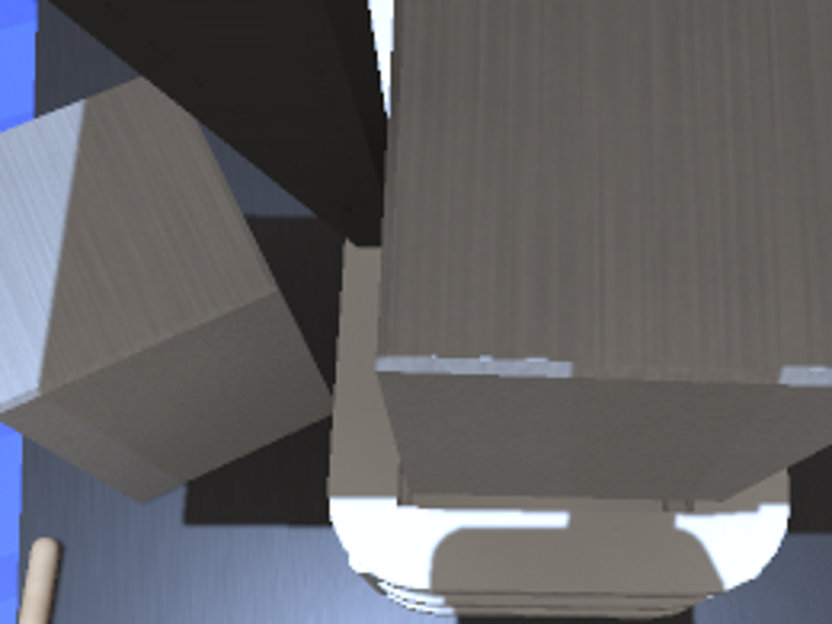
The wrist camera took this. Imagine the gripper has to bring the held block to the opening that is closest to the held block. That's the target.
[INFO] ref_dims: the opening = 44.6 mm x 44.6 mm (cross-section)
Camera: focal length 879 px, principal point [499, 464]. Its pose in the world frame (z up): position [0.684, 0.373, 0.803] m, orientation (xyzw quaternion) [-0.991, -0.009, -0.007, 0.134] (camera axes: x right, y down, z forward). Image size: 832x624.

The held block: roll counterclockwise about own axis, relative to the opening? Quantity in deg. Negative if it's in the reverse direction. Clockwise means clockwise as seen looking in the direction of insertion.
0

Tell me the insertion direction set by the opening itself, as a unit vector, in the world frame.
[0.00, 0.00, -1.00]

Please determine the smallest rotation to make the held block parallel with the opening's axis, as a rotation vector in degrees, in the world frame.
[-4, -2, 0]

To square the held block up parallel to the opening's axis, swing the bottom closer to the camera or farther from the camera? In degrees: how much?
Closer, 3°

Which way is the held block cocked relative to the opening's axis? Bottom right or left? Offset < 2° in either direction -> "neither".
Left

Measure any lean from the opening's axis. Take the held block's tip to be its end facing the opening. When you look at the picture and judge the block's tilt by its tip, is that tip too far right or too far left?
The tip is too far left.

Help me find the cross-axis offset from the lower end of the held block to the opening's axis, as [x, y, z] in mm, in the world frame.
[-1.8, 3.1, 0.0]

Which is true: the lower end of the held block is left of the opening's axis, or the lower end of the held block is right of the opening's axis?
Right

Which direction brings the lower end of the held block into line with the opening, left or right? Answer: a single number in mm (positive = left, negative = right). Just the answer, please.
+2.3

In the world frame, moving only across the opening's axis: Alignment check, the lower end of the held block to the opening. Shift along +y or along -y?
+y

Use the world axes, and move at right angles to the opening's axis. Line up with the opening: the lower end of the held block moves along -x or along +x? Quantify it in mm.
-x, 1.8 mm

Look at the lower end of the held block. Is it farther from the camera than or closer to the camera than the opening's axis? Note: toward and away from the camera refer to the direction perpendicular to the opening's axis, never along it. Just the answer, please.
Closer

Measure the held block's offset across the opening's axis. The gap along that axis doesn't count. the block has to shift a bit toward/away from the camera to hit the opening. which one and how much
away, 2.7 mm
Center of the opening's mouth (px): [546, 371]
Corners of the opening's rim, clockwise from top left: [409, 240], [682, 246], [694, 513], [397, 507]
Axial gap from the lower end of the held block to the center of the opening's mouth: 16.0 mm
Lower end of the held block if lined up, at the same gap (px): [554, 328]
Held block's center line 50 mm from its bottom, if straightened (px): [621, 115]
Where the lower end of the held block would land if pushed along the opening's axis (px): [557, 389]
